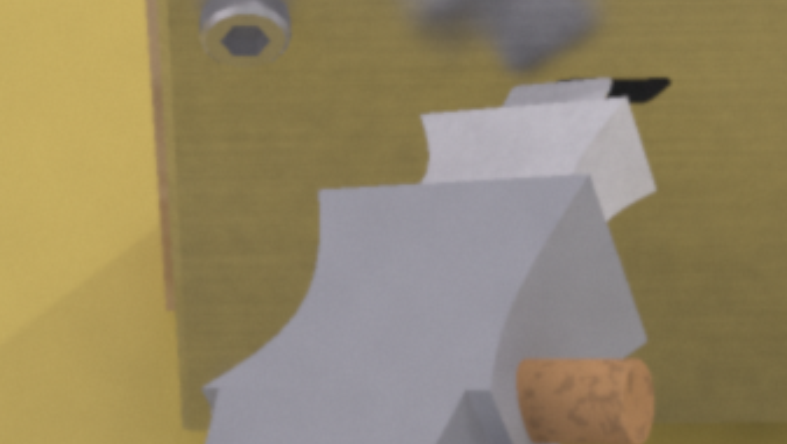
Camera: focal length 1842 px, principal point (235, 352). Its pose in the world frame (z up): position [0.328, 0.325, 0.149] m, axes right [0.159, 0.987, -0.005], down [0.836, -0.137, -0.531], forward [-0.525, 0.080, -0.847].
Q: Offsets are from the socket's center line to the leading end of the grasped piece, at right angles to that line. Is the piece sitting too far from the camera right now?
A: No
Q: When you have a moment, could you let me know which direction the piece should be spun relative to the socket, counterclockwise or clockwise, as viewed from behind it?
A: Clockwise
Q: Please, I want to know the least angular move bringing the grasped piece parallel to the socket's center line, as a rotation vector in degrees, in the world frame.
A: [1, 9, 25]
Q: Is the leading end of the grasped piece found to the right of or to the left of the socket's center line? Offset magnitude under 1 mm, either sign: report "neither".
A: Left
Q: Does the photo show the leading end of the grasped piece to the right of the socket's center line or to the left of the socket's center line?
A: Left
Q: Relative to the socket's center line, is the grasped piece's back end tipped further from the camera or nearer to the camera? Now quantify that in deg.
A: Nearer, 16°
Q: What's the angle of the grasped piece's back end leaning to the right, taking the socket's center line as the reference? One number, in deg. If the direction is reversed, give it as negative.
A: -21
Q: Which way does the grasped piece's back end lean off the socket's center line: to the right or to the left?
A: Left
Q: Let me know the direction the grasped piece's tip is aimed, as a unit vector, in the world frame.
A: [-0.83, 0.54, -0.15]
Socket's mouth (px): (610, 91)
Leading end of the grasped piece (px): (565, 92)
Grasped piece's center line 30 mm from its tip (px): (405, 419)
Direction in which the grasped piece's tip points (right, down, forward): [0.40, -0.68, 0.61]
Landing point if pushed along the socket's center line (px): (562, 71)
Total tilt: 26°
